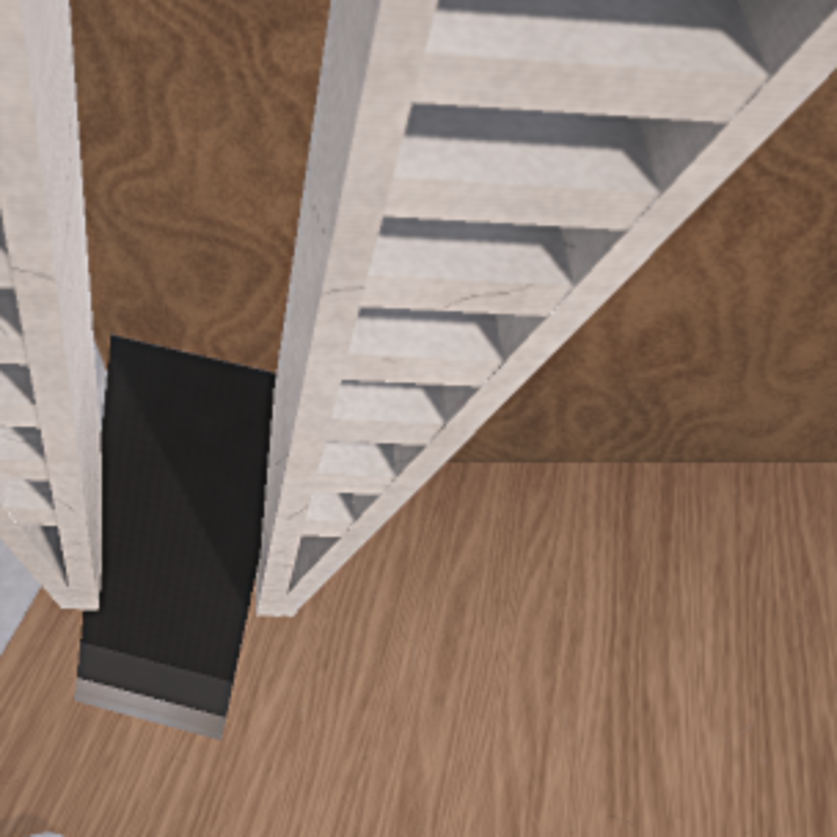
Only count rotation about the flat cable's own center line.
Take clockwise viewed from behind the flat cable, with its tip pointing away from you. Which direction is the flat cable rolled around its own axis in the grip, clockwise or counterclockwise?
clockwise
